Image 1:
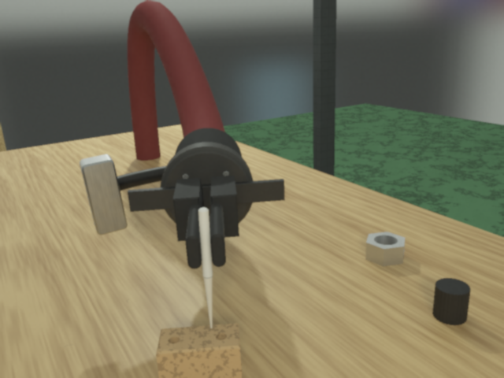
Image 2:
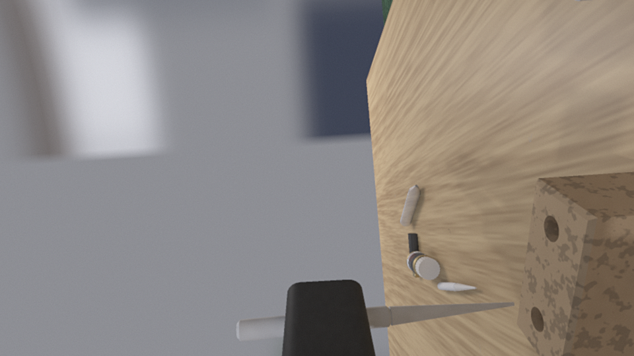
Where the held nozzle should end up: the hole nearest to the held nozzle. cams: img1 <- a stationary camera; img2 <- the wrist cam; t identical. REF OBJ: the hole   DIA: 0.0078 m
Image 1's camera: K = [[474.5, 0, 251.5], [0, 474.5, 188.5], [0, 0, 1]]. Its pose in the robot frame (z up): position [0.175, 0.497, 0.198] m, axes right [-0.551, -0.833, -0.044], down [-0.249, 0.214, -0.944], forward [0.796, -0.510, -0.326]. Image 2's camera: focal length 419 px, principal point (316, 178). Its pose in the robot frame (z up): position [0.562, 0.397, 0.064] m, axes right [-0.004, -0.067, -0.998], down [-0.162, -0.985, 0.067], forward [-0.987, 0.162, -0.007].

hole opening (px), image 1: (221, 336)
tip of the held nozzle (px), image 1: (211, 327)
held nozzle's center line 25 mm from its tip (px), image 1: (209, 295)
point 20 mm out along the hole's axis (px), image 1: (219, 311)
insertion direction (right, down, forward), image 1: [0.04, 0.94, 0.33]
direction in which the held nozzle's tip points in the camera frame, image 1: [0.03, 0.95, 0.30]
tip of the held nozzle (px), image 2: (513, 303)
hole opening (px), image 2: (537, 319)
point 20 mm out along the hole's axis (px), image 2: (474, 323)
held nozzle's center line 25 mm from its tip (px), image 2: (434, 311)
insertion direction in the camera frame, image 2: [1.00, -0.07, 0.01]
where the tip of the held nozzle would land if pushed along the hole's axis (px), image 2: (539, 302)
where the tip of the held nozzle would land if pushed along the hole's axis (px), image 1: (212, 337)
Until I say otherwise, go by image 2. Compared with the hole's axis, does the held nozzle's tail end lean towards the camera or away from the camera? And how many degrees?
1° towards
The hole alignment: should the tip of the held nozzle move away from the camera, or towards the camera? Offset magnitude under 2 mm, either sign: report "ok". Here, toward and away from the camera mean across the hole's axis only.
away
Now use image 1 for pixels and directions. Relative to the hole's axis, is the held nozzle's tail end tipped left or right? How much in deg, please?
1° right
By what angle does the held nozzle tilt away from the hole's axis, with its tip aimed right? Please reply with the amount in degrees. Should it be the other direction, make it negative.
-1
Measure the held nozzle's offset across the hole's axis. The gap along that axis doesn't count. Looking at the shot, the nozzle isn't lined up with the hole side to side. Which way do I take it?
Right
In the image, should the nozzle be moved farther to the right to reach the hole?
Yes
